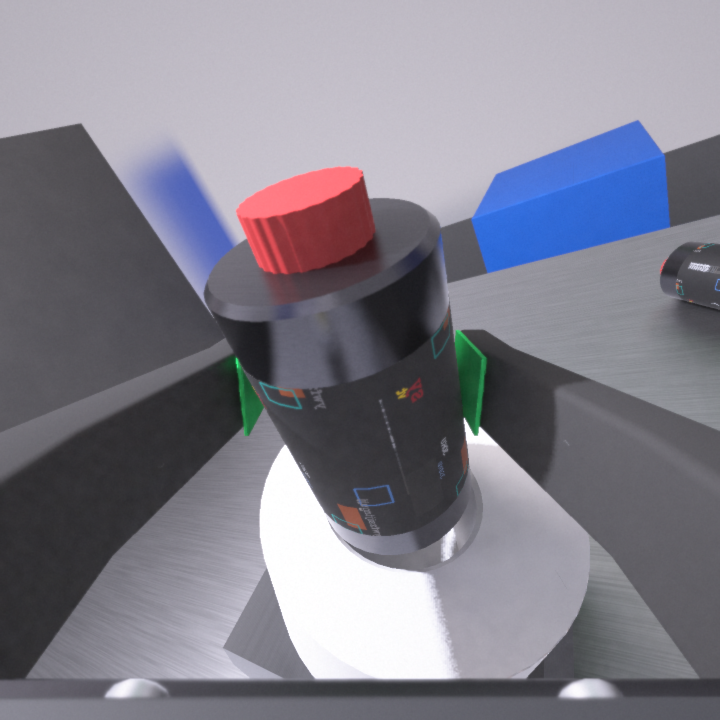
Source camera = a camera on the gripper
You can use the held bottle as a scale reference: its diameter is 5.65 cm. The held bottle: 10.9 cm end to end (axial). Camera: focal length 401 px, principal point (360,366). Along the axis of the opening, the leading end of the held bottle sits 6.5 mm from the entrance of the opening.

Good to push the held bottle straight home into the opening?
Not yet. Swing the held bottle's back end 14° right and 2° away from the camera, pivoting on its leading end. Move the held bottle 3 mm right and 1 mm away from the camera. Then guide it straight in.
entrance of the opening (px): (402,491)
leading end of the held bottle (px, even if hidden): (395,483)
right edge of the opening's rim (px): (477,502)
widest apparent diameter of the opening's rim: 151 px
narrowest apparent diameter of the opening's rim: 129 px
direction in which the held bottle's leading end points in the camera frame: [0.24, 0.75, 0.62]
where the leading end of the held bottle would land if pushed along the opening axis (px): (394,492)
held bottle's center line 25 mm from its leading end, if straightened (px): (399,440)
